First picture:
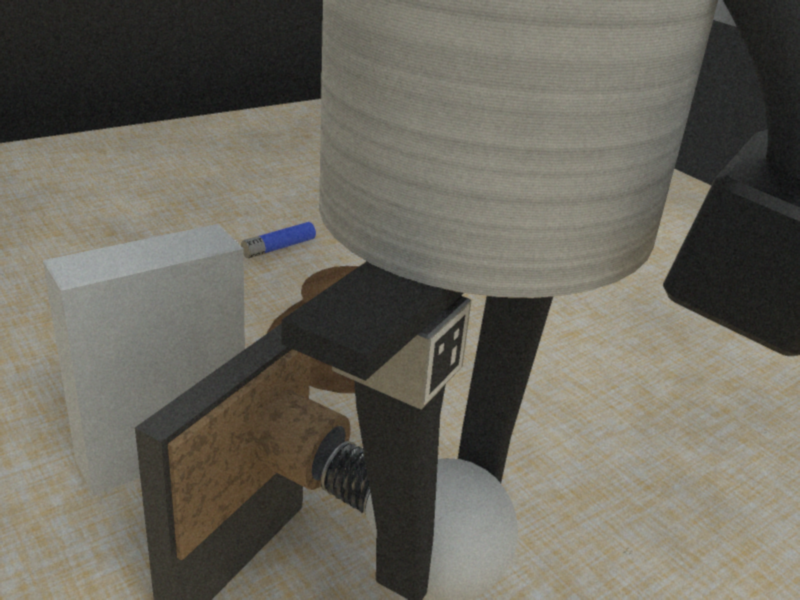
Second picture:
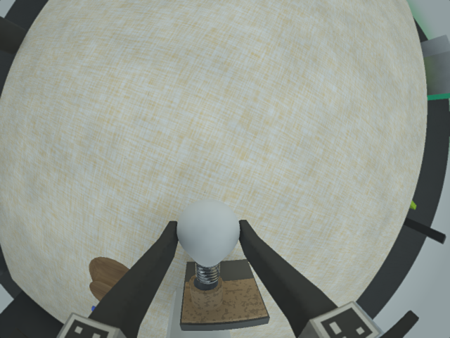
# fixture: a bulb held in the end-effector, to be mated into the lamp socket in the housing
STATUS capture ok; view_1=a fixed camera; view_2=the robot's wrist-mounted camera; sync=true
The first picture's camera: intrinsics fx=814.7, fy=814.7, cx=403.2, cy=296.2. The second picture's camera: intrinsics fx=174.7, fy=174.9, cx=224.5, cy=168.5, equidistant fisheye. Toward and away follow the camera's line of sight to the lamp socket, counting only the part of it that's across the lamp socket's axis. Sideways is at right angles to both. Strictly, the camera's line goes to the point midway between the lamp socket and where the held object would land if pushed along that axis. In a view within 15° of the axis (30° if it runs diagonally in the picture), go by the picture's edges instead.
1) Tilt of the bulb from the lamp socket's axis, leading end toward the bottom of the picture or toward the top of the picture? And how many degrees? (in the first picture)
up, 3°
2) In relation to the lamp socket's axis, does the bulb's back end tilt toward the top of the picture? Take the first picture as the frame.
no
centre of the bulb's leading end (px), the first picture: [336, 465]
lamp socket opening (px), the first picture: [329, 453]
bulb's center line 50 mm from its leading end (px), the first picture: [481, 547]
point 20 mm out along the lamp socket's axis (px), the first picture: [385, 481]
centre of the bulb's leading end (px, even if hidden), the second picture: [207, 276]
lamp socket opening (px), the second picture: [205, 282]
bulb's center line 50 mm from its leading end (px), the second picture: [208, 214]
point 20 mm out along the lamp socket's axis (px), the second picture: [204, 261]
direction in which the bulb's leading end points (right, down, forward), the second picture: [-0.05, 0.99, 0.12]
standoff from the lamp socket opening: 4 mm
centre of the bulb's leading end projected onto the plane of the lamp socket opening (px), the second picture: [207, 280]
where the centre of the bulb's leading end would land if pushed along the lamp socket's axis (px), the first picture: [325, 459]
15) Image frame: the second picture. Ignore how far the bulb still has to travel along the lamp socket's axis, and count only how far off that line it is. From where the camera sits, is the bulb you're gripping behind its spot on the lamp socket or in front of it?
Behind
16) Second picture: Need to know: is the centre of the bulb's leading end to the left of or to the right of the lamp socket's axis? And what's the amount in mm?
right, 2 mm
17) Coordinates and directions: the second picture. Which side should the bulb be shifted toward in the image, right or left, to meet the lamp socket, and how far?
Left, 2 mm
